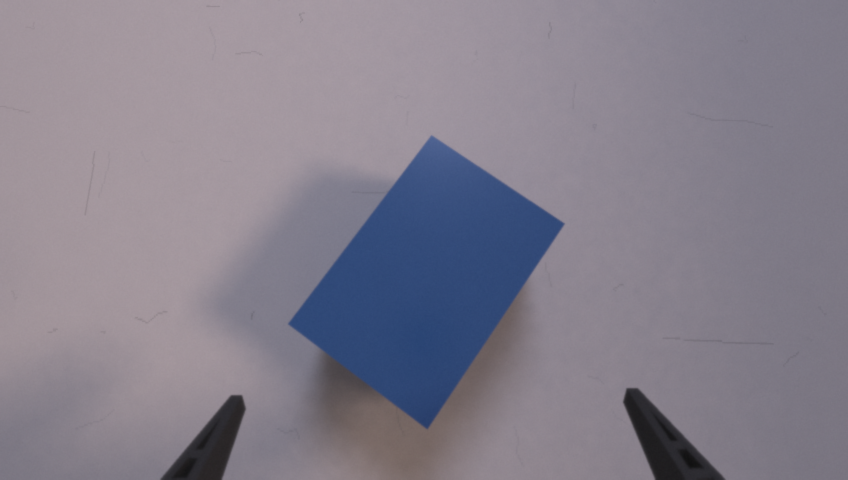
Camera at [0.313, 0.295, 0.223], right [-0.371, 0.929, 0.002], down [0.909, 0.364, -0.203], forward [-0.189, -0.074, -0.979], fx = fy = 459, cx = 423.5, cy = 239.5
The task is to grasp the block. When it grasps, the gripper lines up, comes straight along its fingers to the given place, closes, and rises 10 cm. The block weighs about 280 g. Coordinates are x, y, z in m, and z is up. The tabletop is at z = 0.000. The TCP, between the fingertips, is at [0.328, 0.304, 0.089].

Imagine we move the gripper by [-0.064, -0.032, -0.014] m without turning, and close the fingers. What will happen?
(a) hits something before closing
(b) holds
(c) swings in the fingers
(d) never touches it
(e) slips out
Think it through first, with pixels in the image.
Open fingertips: [258, 173] and [571, 168]
Their height above the table: 0.075 m
Way in: clear.
Between the pads: nothing. They close 0.015 m short of it.
Answer: d

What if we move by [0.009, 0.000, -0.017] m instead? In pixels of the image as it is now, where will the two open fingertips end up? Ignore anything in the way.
[252, 421] and [592, 415]

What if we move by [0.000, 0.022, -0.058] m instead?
[348, 402] and [614, 397]

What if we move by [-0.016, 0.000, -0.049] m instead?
[310, 344] and [581, 339]

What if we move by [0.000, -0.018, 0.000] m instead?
[187, 377] and [564, 370]

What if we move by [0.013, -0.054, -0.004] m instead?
[59, 370] and [426, 364]

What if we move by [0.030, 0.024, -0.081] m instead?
[333, 464] and [576, 460]

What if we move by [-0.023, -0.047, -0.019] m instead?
[169, 272] and [485, 267]

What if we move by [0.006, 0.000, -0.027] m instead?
[267, 406] and [585, 401]
